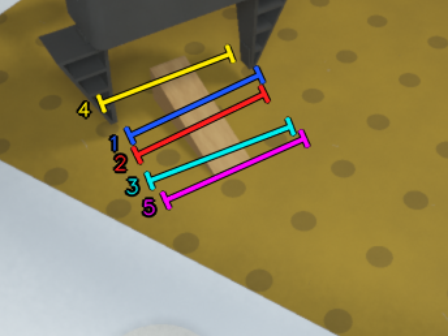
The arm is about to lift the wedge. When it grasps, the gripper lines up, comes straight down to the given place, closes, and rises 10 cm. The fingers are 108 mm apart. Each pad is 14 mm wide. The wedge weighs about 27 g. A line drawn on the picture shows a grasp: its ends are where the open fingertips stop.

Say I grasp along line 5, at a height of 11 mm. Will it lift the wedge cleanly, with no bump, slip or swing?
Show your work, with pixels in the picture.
Open fingertips: (165, 200) and (304, 138)
Way in: clear.
Between the pads: nothing. They close 28 mm to the side of it.
Answer: No
